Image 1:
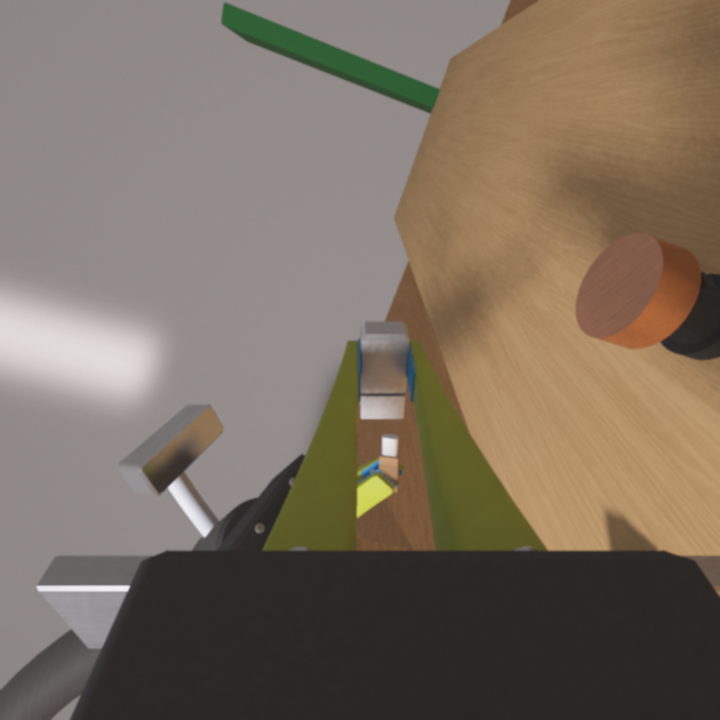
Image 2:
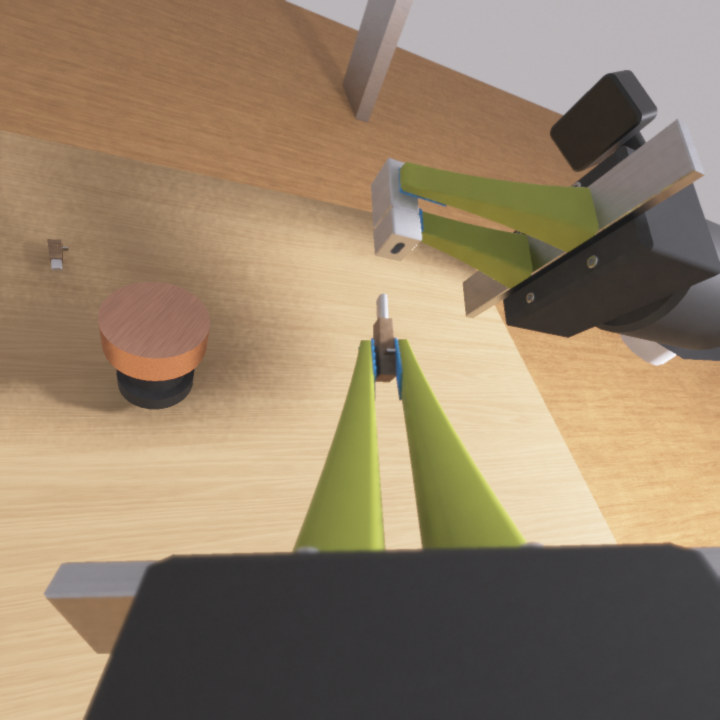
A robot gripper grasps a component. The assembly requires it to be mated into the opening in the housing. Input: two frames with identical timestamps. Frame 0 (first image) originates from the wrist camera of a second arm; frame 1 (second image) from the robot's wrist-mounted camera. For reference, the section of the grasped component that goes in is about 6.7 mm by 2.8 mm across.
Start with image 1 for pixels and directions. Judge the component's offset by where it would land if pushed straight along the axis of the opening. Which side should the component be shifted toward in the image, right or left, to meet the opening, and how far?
Left, 4 mm
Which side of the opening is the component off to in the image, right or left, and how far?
Right, 4 mm
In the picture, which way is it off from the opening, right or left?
right
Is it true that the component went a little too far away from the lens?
Yes
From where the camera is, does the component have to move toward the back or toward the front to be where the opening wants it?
front
